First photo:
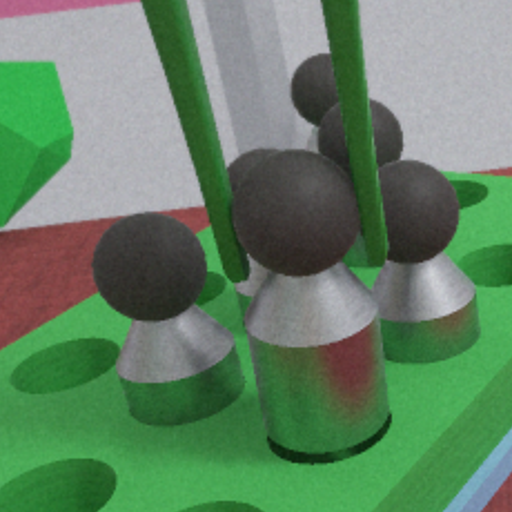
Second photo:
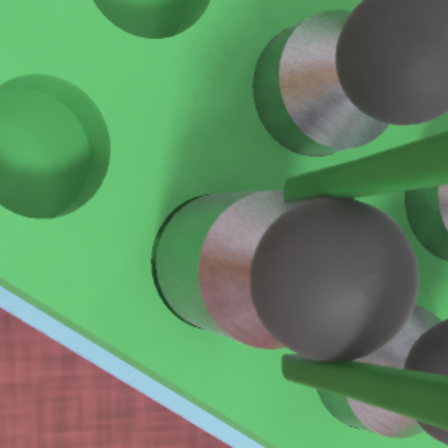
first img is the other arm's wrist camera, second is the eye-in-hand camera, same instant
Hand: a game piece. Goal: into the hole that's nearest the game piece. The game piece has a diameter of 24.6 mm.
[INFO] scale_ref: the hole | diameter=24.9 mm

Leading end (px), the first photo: [327, 415]
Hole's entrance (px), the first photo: [329, 426]
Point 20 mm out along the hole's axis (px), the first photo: [310, 339]
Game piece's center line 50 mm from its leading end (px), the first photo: [292, 181]
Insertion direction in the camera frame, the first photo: [0.10, 0.87, 0.48]
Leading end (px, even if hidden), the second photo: [221, 262]
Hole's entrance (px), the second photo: [215, 262]
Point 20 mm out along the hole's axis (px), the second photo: [263, 260]
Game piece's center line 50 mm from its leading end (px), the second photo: [353, 282]
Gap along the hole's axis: 2.8 mm
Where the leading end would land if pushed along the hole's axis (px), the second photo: [215, 262]
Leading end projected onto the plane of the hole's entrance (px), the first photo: [329, 426]
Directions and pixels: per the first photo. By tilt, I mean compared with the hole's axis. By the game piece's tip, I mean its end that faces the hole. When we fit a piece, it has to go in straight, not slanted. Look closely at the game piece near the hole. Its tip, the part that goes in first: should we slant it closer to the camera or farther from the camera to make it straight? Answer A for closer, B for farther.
A
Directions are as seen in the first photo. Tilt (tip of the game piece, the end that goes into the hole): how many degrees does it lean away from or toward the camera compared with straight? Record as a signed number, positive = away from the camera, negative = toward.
4°
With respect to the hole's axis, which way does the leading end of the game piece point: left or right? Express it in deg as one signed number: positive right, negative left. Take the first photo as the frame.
-3
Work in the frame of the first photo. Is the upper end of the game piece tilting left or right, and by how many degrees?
Right, 3 degrees
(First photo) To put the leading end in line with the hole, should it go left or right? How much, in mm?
0.0 mm
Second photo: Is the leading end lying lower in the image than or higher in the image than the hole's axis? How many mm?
0.0 mm
